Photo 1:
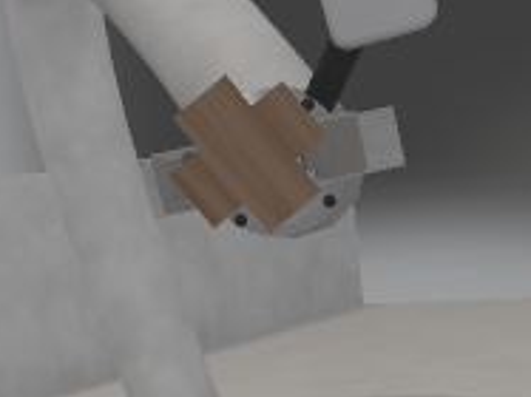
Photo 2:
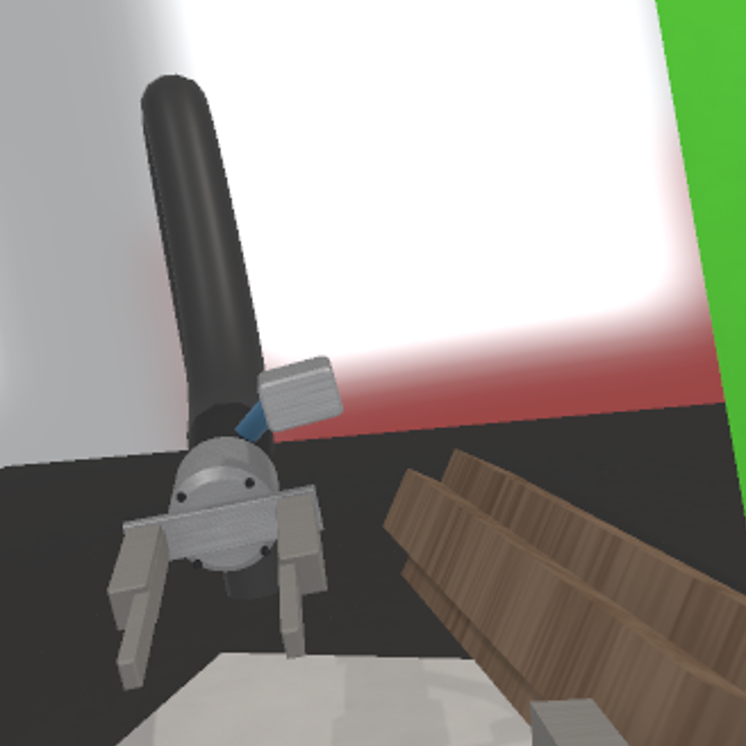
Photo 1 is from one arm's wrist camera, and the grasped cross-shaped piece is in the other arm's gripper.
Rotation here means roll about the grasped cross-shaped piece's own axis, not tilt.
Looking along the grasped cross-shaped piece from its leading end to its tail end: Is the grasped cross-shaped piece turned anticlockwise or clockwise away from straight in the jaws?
anticlockwise
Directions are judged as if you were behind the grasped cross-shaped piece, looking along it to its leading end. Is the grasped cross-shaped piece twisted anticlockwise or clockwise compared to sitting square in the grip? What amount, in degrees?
clockwise, 27°
